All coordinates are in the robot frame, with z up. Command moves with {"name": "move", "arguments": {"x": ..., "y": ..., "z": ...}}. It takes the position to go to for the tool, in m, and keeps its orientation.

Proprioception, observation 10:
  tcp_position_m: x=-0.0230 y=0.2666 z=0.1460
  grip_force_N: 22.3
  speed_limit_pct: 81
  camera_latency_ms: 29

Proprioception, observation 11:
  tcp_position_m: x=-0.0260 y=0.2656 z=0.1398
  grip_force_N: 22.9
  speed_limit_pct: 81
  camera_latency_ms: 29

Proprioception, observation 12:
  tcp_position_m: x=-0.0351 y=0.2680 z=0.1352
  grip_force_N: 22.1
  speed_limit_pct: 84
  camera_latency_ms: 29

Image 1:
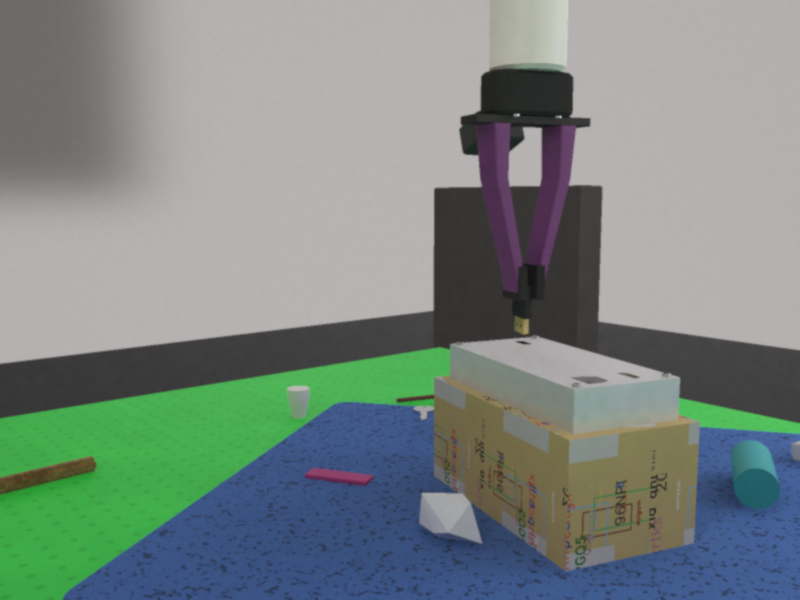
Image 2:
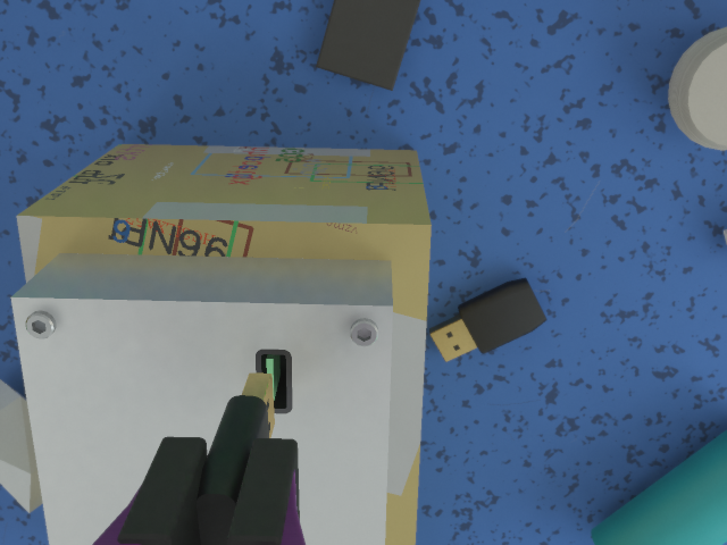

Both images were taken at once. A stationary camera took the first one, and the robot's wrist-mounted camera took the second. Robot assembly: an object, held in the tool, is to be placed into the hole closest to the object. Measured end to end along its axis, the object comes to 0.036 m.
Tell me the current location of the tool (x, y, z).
x=-0.0351 y=0.2680 z=0.1352
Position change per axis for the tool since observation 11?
x=-0.0091 y=0.0024 z=-0.0046
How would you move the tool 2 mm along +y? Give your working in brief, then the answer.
Now at x=-0.0351 y=0.2680 z=0.1352
Move by x=0.0000 y=0.0020 z=0.0000
x: -0.0351 + 0.0000 = -0.0351
y: 0.2680 + 0.0020 = 0.2700
z: 0.1352 + 0.0000 = 0.1352
Answer: {"name": "move", "arguments": {"x": -0.0351, "y": 0.2700, "z": 0.1352}}
